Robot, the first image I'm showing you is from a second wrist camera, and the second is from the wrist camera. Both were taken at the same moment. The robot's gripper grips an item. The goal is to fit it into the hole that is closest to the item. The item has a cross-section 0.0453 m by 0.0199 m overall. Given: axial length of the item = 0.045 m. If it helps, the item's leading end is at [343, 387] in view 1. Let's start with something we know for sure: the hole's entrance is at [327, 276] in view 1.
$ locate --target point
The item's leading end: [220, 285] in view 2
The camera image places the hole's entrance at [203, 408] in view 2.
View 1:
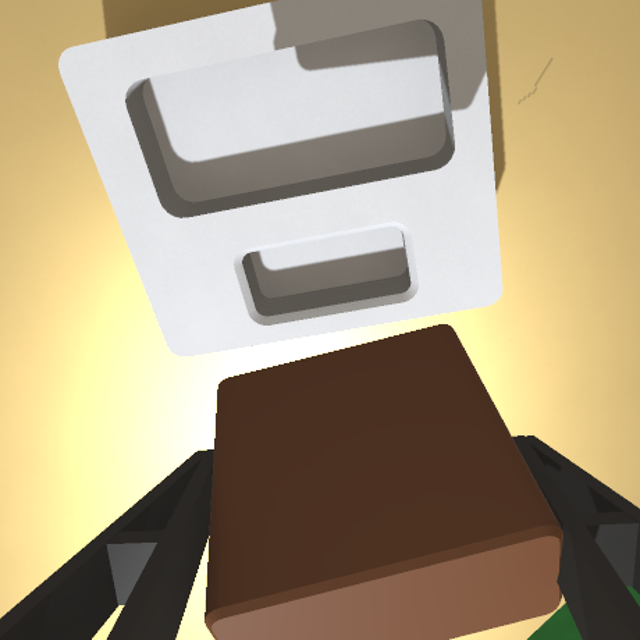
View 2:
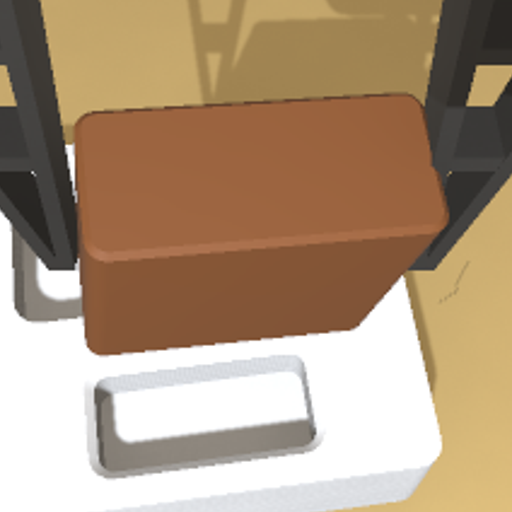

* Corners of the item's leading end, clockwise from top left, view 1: [219, 380], [448, 322], [456, 394], [247, 447]
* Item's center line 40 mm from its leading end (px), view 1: [386, 578]
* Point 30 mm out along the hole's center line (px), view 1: [324, 328]
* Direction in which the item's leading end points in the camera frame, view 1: [-0.14, -0.53, 0.84]
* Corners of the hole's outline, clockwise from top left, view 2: [91, 375], [302, 348], [319, 441], [98, 471]
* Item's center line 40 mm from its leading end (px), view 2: [257, 186]
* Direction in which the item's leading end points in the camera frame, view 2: [-0.14, 0.38, 0.92]
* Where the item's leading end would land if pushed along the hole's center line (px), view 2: [225, 395]
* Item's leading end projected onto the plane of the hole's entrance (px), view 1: [342, 266]
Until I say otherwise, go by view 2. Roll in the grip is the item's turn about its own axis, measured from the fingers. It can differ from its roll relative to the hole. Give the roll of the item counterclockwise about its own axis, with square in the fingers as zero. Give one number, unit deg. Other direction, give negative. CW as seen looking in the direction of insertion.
+8
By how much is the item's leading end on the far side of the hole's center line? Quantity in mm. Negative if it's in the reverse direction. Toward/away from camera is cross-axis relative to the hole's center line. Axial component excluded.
+2
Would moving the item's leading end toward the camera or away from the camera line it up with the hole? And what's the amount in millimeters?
Toward, 2 mm
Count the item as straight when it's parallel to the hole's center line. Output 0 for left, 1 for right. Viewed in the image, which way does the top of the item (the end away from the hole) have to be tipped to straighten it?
0
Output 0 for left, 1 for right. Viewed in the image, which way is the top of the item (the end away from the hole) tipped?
1
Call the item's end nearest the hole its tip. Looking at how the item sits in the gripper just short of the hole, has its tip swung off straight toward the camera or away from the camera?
Its tip has swung 6° away from the camera.
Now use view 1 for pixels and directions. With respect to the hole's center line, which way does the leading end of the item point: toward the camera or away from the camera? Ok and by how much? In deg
Toward, 5 degrees
